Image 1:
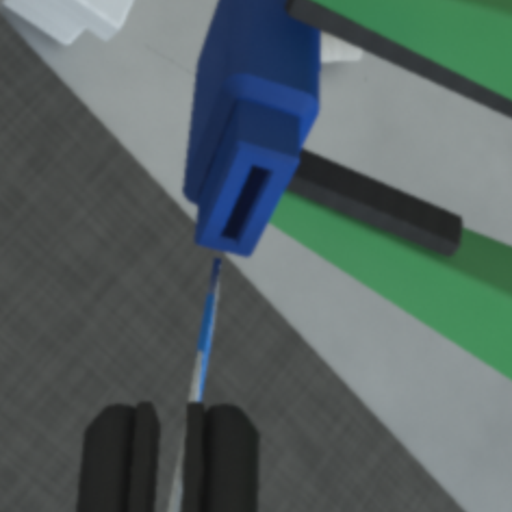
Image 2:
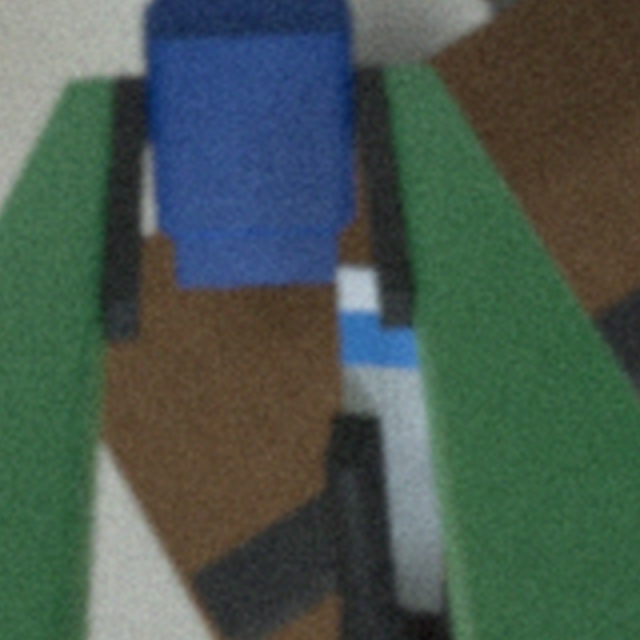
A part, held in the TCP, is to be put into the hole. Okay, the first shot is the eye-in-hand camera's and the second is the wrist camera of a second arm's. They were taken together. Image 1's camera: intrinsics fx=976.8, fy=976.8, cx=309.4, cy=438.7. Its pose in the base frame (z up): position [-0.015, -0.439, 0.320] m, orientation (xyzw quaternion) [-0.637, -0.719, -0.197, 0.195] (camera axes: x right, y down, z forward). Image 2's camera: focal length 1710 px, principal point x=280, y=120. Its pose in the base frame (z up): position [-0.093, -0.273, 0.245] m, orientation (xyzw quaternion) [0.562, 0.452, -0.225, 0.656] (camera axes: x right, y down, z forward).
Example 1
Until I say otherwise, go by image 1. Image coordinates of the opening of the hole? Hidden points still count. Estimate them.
x=243, y=207

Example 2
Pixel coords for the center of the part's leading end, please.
x=215, y=286

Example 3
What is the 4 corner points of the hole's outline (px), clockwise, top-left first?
x=252, y=167, x=269, y=172, x=235, y=242, x=219, y=238

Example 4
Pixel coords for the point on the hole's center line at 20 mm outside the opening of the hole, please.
x=228, y=413

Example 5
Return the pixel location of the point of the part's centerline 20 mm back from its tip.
x=179, y=478

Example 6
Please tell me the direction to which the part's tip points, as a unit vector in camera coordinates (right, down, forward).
[0.10, -0.87, 0.49]

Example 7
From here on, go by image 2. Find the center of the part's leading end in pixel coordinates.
x=389, y=270

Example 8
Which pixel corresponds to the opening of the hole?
x=257, y=269

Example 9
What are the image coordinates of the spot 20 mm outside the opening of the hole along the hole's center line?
x=264, y=463

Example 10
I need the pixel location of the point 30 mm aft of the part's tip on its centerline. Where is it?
x=396, y=536

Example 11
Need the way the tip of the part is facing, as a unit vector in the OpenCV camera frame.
[-0.05, -0.85, -0.52]

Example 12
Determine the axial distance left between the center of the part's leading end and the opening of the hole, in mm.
0 mm

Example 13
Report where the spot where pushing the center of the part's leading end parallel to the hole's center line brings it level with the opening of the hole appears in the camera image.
x=389, y=268

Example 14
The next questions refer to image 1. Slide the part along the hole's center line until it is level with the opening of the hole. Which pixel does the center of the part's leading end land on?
x=215, y=284

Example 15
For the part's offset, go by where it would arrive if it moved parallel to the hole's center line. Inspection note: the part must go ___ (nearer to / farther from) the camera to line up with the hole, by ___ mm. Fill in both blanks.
Nearer to, 11 mm

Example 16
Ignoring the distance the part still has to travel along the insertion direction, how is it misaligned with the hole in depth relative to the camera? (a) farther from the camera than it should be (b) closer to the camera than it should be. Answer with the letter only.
a

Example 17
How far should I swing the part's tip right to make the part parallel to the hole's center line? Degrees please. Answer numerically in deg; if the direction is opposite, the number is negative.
-4

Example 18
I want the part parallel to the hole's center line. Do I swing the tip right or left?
Left

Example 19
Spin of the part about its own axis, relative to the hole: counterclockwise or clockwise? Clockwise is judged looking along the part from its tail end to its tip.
Counterclockwise

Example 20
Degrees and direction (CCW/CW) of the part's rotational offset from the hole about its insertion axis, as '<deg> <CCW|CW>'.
13 CCW

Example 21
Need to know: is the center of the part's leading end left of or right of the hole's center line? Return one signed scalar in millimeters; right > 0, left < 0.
-2

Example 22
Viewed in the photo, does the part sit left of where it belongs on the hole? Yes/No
Yes

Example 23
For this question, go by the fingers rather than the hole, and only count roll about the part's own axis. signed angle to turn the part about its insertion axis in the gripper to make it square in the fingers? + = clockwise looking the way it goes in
-8°

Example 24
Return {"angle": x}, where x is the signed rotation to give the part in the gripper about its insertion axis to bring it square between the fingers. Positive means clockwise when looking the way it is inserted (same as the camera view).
{"angle": -8}

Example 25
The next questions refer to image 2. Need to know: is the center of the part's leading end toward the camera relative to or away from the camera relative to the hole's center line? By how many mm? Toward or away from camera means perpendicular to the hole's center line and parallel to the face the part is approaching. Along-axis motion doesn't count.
0 mm
